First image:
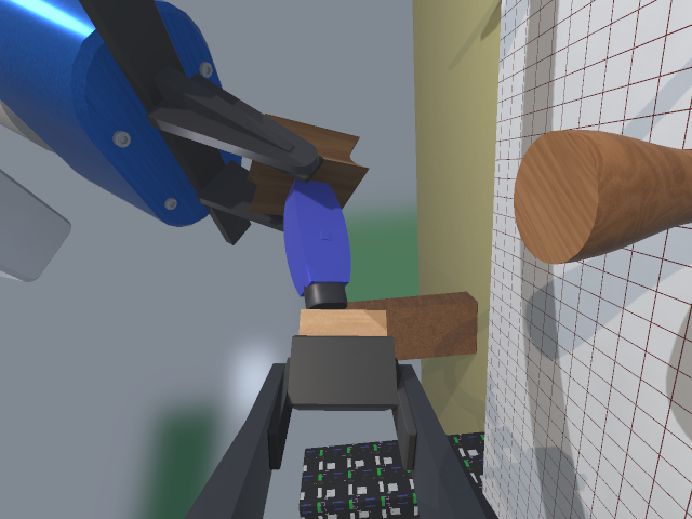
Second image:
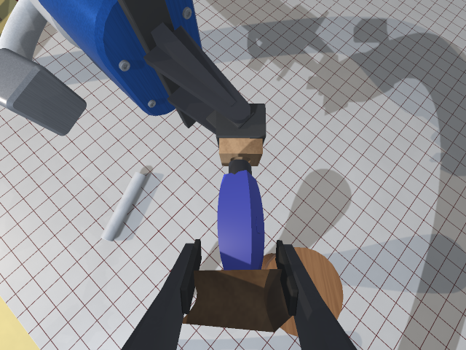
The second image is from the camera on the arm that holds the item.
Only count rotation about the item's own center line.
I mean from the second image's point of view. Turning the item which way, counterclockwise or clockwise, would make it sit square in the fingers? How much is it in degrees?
clockwise, 24 degrees
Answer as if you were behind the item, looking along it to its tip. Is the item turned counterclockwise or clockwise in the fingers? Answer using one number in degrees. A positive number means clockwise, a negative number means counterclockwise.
-24
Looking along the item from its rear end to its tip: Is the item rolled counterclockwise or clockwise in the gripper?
counterclockwise
